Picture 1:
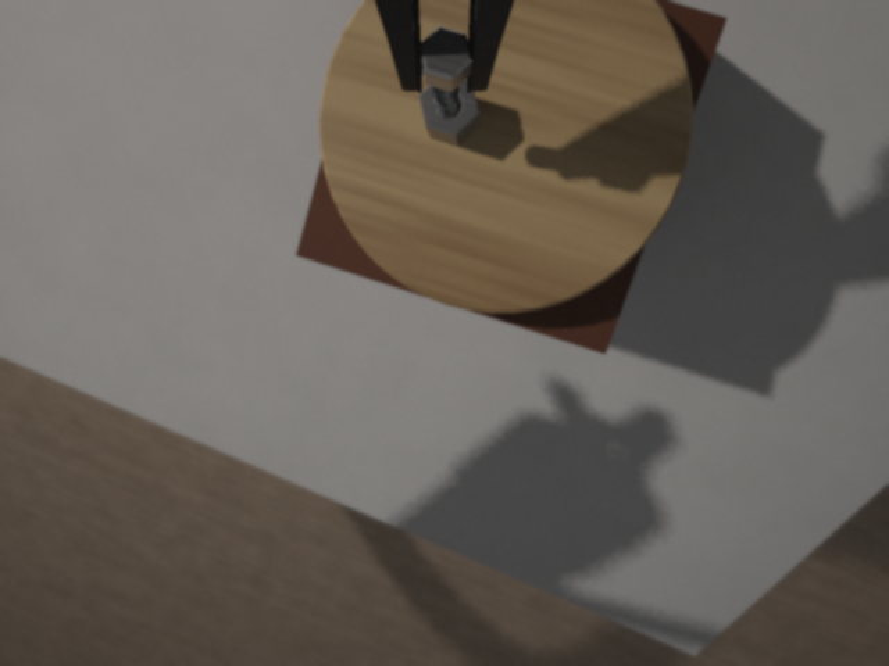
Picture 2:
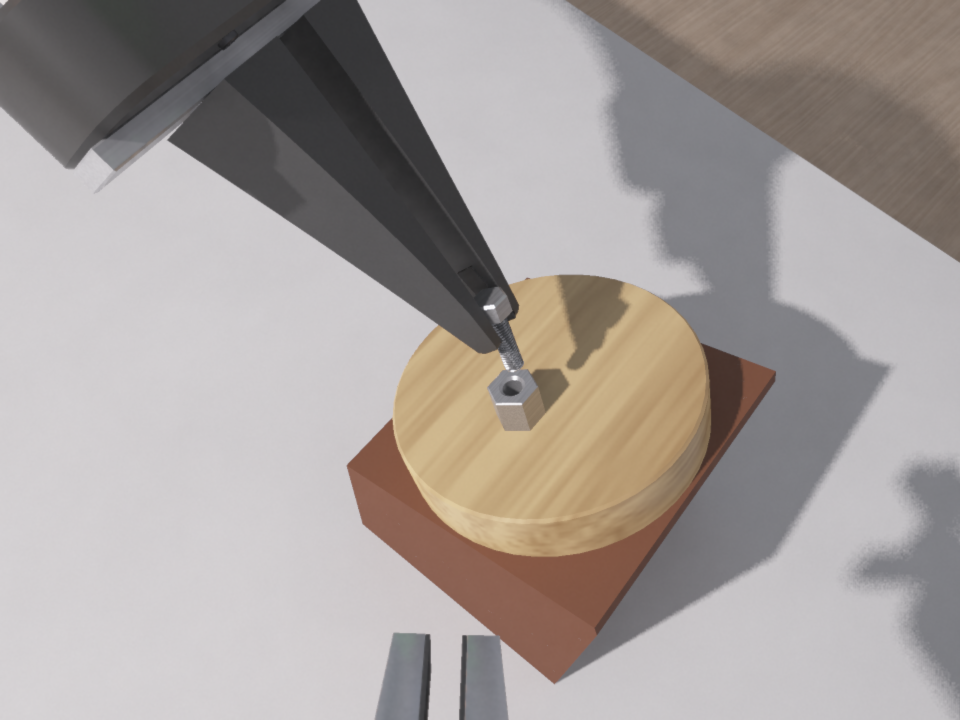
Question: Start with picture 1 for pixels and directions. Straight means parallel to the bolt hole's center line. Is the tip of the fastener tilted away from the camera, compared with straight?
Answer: No

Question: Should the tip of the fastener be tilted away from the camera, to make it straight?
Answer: Yes

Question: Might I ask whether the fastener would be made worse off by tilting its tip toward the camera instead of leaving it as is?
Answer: Yes

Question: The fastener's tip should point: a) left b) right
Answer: b

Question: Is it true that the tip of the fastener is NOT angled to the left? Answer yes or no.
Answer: no

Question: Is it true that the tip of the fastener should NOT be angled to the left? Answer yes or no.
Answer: yes

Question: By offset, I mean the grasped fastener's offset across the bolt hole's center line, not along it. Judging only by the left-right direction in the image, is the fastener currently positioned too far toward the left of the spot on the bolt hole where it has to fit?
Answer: Yes

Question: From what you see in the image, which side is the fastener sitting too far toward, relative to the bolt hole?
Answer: The left

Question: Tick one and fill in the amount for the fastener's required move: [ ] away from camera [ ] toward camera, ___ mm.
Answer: Away from camera, 3.1 mm

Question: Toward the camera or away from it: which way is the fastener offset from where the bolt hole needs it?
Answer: Toward

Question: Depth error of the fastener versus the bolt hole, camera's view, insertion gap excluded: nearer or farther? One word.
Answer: nearer
